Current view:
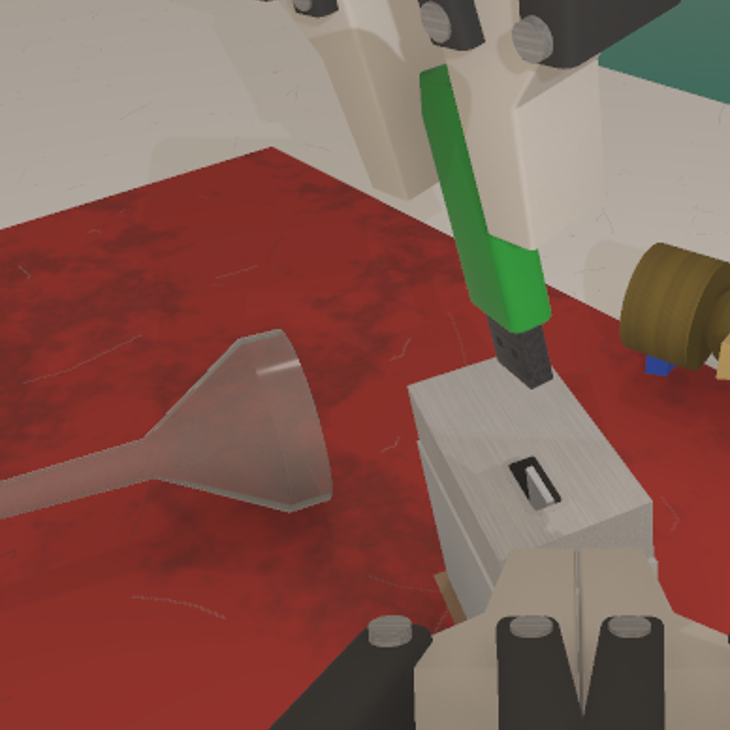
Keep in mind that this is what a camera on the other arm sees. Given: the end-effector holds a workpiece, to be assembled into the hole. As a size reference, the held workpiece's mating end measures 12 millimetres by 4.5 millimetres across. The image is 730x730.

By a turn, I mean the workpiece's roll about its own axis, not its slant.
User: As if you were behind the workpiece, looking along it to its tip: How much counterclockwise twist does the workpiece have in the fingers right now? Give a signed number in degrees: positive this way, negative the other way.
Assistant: -15

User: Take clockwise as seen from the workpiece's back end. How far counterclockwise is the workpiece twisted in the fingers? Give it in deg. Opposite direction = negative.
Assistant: -15

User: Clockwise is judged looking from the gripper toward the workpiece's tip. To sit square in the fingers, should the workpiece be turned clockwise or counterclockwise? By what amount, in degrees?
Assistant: counterclockwise, 15 degrees

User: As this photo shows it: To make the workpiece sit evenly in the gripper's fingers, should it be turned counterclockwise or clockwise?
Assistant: counterclockwise
